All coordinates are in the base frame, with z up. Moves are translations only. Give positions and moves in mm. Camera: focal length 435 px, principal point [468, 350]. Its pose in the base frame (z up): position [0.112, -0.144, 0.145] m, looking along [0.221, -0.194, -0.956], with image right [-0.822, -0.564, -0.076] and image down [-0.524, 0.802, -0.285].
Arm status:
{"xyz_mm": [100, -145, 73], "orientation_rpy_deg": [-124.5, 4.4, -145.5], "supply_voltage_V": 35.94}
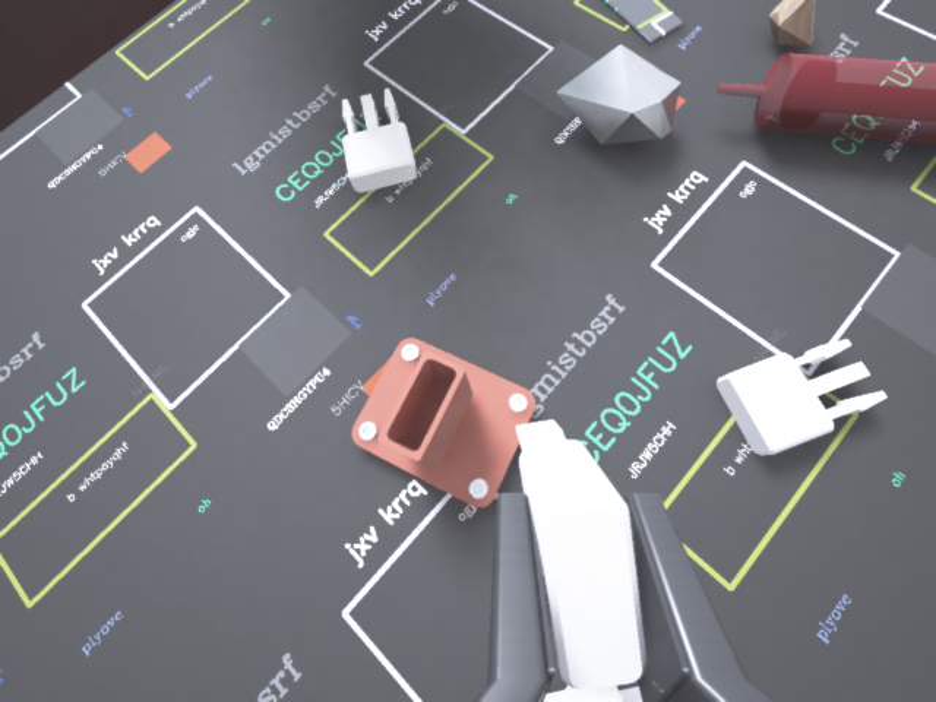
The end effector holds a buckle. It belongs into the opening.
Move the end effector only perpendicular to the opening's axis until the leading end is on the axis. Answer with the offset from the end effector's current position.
[32, 3, 0]

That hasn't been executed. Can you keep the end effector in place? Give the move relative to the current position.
[0, 0, 0]

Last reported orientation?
[-124.5, 4.4, -145.5]
